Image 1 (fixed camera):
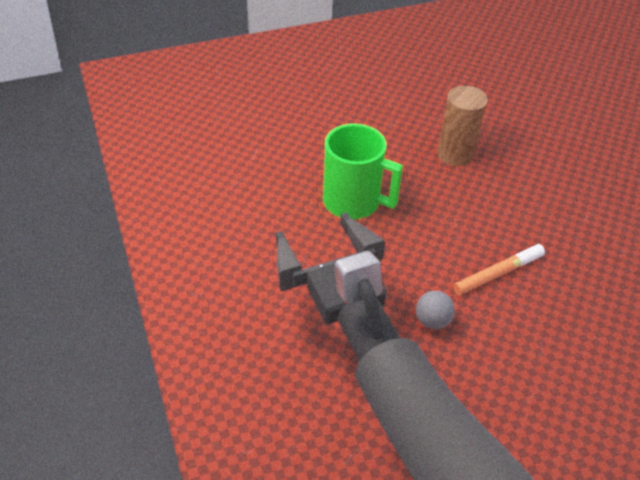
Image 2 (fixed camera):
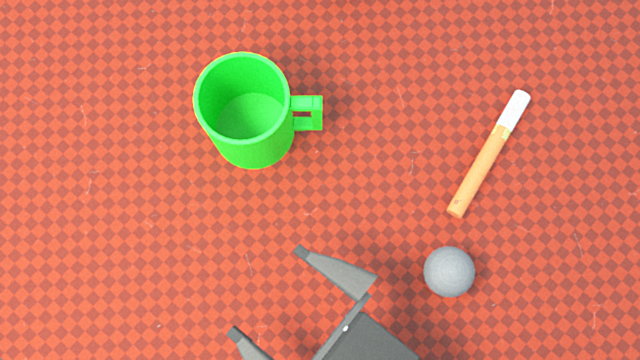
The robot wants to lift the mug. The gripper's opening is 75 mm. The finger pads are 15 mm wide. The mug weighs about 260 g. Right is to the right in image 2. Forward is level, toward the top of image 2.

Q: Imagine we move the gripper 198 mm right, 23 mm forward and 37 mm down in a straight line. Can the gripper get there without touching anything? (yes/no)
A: yes
